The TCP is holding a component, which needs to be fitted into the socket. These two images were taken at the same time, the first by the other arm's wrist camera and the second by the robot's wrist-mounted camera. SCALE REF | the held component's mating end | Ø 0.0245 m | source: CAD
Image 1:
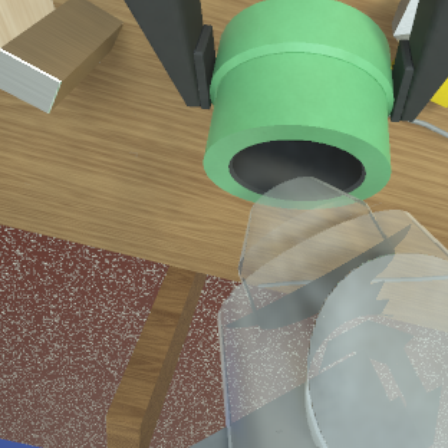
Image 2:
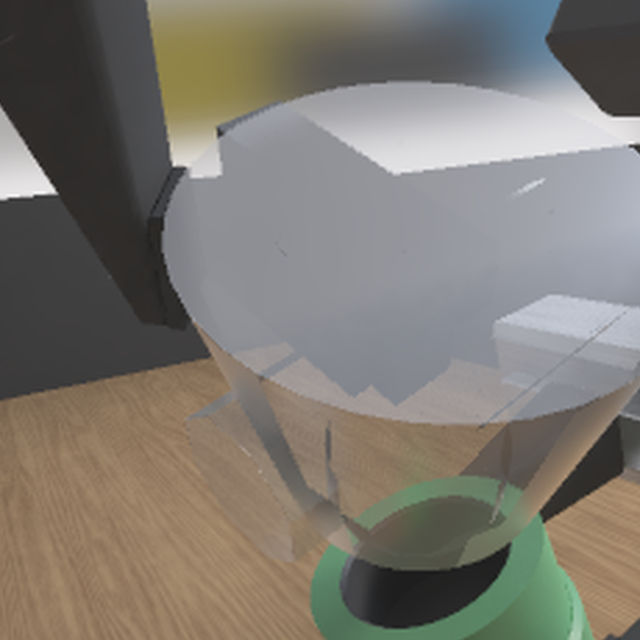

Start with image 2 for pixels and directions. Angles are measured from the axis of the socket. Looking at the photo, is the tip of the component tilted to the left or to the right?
To the left.
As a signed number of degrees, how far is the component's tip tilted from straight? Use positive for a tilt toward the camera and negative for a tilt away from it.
-24°
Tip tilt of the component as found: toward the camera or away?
As found, the tip is tilted 24° away from the camera.
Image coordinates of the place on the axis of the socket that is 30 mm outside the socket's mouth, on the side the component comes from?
[350, 389]
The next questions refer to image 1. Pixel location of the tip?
[286, 200]
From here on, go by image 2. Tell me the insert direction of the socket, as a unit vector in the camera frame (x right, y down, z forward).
[0.31, 0.84, 0.44]
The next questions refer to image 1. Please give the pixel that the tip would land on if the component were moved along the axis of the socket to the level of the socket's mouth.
[288, 169]
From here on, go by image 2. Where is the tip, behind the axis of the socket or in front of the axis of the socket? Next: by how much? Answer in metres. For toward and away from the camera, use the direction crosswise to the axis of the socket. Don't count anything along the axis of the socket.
0.002 m behind
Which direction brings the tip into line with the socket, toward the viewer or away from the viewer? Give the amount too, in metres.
0.002 m toward
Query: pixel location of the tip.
[412, 513]
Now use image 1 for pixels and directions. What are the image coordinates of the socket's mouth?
[297, 174]
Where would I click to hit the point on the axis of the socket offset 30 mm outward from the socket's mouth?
[286, 350]
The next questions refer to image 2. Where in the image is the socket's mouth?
[424, 557]
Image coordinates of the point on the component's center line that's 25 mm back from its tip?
[422, 400]
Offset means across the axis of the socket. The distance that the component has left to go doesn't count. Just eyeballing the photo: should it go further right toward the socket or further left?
It should go further left.
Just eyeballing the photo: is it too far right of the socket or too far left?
It's too far right.
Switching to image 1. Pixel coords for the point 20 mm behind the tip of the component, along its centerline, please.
[337, 306]
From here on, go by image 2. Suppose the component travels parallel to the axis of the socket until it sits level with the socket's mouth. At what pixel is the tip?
[426, 544]
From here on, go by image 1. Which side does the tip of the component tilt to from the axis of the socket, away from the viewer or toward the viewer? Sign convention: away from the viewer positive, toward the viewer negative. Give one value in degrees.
5
